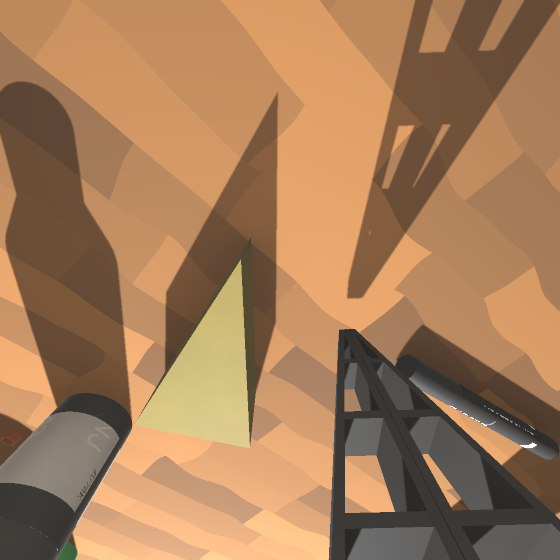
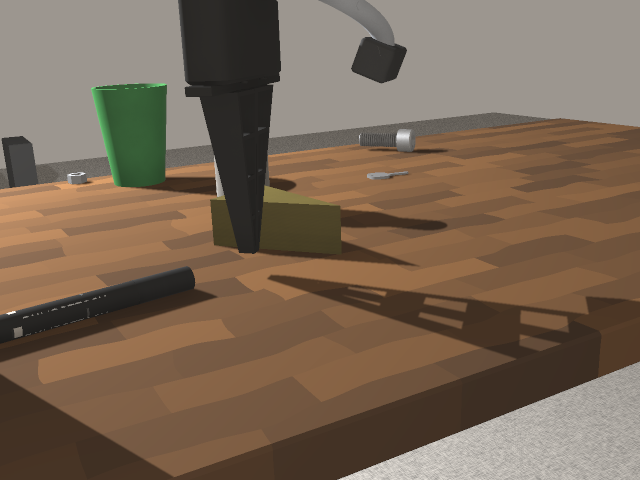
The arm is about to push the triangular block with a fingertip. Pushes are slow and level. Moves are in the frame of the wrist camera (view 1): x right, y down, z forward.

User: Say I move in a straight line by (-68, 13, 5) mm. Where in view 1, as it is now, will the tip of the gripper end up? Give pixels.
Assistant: (226, 358)

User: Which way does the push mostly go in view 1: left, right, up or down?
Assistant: left

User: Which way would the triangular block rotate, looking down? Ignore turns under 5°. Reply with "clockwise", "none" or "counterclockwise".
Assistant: none

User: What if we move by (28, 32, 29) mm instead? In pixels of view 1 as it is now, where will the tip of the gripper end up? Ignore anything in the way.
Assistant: (376, 375)

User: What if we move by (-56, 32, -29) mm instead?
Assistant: (236, 426)

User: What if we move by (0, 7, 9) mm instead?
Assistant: (342, 346)

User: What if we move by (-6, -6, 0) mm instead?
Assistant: (335, 327)
